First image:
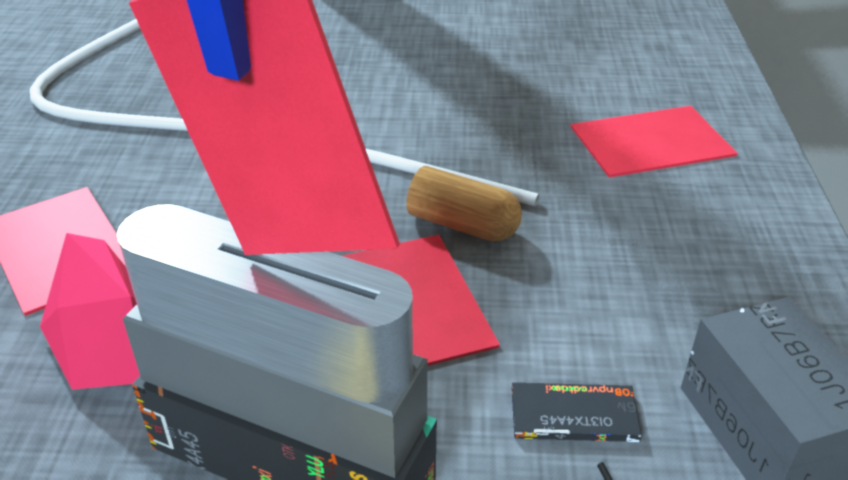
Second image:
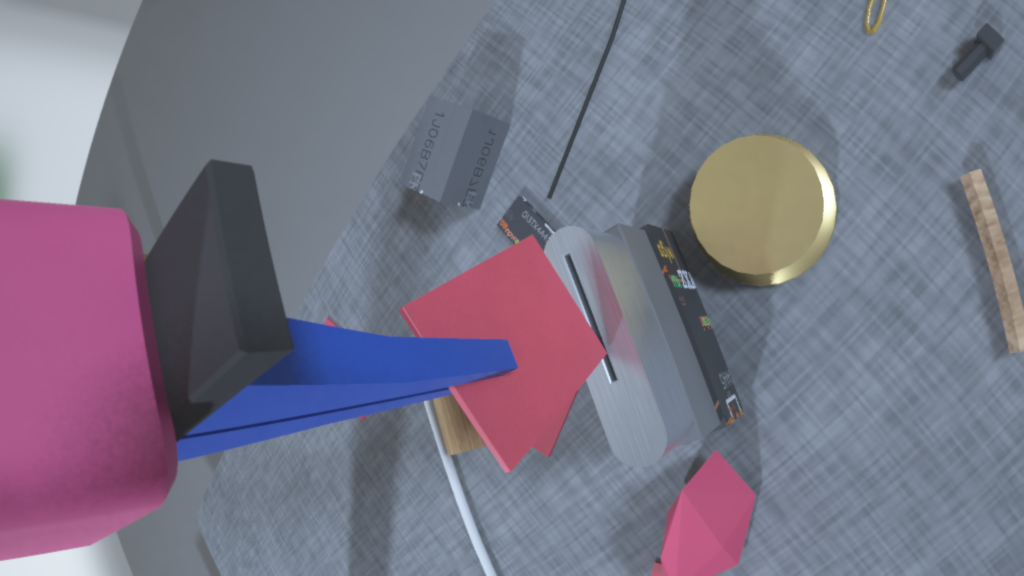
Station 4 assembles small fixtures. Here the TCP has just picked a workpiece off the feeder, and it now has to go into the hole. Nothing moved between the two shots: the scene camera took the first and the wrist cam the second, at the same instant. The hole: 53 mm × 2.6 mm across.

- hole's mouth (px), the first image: (296, 270)
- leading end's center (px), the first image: (319, 250)
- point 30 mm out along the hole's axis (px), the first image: (286, 188)
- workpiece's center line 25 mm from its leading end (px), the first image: (287, 173)
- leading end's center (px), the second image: (568, 295)
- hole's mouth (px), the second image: (589, 316)
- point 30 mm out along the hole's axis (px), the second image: (549, 319)
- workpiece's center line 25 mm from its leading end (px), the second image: (540, 319)
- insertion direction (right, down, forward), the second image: [0.57, 0.01, 0.82]
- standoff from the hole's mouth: 10.9 mm
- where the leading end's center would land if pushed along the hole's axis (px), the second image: (582, 295)
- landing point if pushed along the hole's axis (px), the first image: (321, 278)

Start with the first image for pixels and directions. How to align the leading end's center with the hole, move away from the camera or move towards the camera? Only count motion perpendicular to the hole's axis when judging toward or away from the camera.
away

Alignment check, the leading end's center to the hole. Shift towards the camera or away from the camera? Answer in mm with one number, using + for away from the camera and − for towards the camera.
5.1

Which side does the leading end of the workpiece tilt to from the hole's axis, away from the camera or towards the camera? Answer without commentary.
towards

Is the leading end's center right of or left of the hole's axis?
right

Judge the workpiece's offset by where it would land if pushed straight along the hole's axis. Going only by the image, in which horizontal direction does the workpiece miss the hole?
Rightward

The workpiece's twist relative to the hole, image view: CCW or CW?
CCW

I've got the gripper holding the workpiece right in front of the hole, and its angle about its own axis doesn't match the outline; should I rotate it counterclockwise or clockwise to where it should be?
Rotate it 2.4° clockwise.

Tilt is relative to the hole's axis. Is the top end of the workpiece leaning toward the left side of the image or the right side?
Left side

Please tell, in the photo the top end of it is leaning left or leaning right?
left

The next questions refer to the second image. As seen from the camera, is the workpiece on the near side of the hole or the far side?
far
